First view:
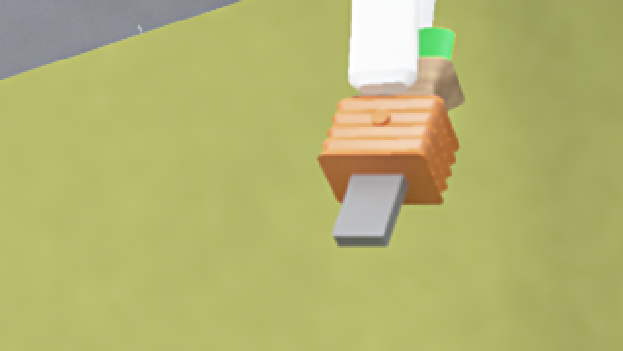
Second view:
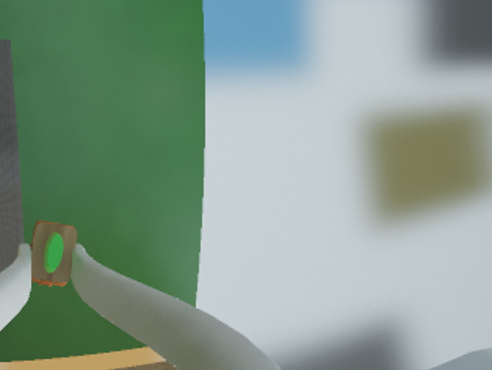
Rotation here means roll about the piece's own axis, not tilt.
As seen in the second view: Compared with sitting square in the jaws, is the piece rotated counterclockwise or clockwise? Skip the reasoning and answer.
Clockwise

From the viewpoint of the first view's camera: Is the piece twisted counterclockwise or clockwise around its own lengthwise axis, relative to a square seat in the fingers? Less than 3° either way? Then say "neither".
Counterclockwise

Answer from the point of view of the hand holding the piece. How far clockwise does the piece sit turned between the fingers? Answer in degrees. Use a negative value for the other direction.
9.6

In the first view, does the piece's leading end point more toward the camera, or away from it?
Toward

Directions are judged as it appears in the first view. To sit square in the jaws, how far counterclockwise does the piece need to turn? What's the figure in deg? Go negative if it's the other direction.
-9.6
